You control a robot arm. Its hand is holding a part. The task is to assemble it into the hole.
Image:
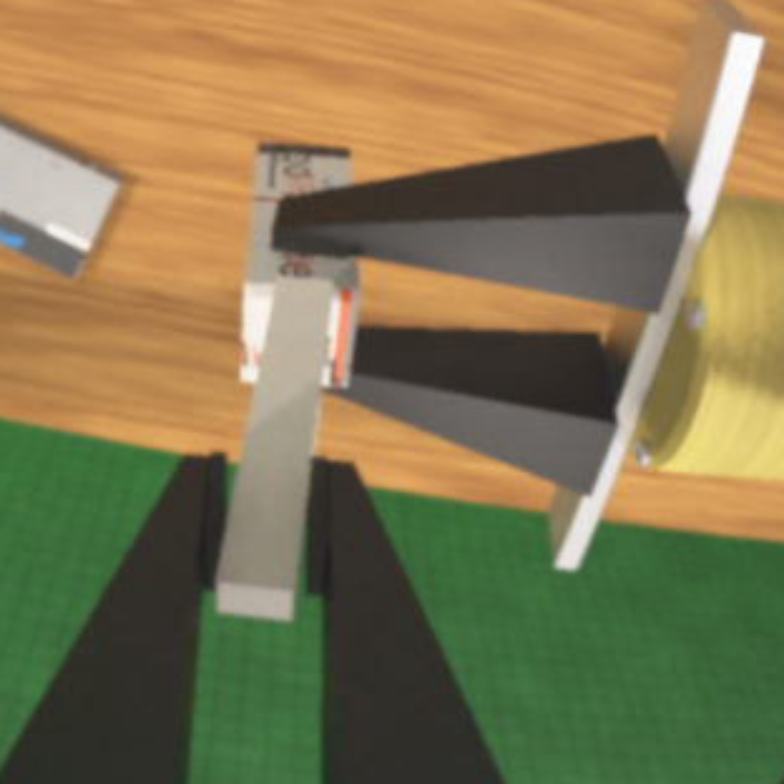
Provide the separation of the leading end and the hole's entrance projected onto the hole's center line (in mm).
6.8 mm

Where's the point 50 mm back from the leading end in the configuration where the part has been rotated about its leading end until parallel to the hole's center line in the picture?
[302, 529]

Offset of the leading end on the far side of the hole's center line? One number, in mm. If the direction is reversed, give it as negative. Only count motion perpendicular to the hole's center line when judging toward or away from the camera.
-18.2

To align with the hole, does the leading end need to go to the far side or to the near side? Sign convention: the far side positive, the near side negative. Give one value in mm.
18.2

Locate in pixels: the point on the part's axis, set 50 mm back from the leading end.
[266, 527]

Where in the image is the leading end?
[304, 293]

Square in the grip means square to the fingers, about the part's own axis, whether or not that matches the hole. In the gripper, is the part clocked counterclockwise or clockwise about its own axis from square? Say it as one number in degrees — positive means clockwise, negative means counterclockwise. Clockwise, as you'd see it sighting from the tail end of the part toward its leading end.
0

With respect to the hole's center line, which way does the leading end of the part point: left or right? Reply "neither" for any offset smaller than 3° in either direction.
Right

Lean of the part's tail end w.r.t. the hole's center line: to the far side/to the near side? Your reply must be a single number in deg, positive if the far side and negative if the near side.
0

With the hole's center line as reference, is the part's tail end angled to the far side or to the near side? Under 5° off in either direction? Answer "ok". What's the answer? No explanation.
ok

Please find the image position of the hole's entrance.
[304, 351]

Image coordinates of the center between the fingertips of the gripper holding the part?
[268, 480]

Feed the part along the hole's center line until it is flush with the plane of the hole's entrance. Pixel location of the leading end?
[304, 269]

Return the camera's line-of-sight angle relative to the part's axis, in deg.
37°

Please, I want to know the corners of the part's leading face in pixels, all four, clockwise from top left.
[277, 274], [333, 279], [331, 312], [275, 307]

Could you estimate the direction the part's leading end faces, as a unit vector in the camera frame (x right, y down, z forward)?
[0.12, -0.59, 0.80]
